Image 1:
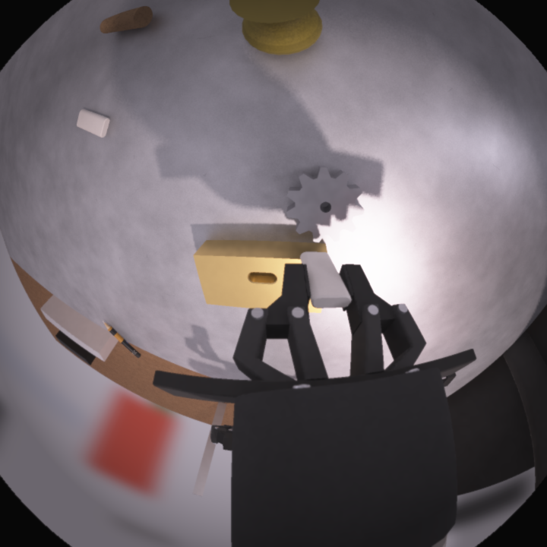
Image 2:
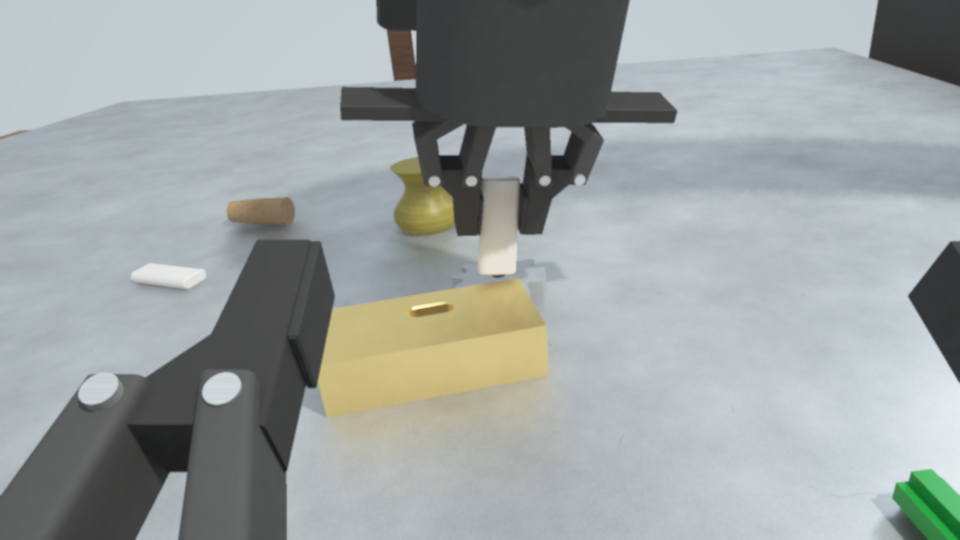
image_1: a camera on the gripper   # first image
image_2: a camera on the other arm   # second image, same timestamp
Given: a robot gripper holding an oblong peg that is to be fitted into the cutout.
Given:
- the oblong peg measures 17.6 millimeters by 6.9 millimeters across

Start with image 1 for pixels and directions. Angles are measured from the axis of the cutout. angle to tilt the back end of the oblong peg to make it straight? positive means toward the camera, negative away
-5°
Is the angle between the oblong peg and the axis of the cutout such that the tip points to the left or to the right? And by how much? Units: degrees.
Left, 7°
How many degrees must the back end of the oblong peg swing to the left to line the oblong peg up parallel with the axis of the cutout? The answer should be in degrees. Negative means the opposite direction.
7
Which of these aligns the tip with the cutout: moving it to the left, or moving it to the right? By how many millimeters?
Left, 30.6 mm
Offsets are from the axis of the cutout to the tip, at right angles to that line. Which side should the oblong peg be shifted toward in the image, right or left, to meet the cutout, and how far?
Left, 30.6 mm
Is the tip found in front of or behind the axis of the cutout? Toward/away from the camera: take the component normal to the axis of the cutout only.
In front
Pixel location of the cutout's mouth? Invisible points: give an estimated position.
[262, 278]
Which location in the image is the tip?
[314, 256]
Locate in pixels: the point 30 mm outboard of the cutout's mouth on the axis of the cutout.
[252, 309]
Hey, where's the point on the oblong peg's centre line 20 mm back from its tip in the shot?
[321, 273]
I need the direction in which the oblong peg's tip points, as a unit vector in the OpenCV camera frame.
[0.00, -0.50, 0.86]
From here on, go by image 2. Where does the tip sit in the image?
[496, 272]
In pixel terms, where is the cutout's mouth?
[431, 309]
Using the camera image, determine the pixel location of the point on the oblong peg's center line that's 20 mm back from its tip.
[498, 230]
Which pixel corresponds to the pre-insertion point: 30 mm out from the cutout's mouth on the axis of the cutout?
[421, 244]
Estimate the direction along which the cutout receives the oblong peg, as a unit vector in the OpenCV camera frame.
[0.09, 0.90, 0.43]
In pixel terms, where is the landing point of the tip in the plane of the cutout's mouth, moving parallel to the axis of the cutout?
[497, 277]
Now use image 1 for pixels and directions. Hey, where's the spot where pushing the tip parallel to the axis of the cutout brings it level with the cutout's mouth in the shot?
[314, 254]
